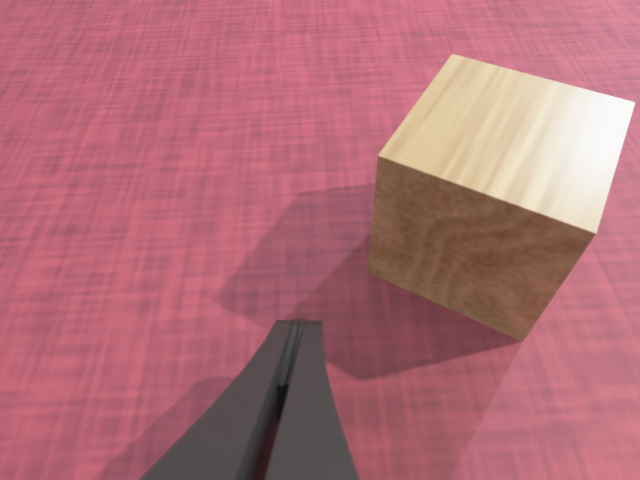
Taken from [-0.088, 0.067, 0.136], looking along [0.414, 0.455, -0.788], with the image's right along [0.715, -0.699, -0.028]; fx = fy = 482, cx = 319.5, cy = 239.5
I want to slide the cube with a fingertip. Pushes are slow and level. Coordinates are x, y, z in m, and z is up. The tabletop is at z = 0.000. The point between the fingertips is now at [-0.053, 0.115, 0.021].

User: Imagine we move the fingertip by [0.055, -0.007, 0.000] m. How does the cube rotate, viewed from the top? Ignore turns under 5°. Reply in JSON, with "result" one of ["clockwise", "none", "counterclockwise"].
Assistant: {"result": "none"}
